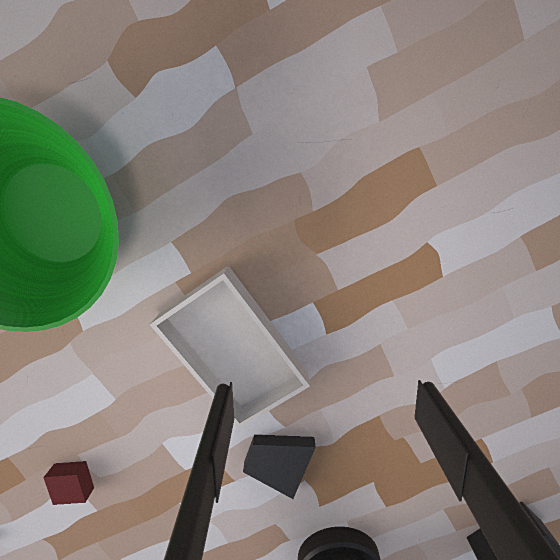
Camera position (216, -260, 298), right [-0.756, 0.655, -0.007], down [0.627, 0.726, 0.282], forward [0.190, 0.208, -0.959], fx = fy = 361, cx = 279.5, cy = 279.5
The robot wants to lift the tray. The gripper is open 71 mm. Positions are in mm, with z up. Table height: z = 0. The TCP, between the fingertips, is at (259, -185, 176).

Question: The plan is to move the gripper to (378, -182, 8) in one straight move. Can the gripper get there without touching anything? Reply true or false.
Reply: true
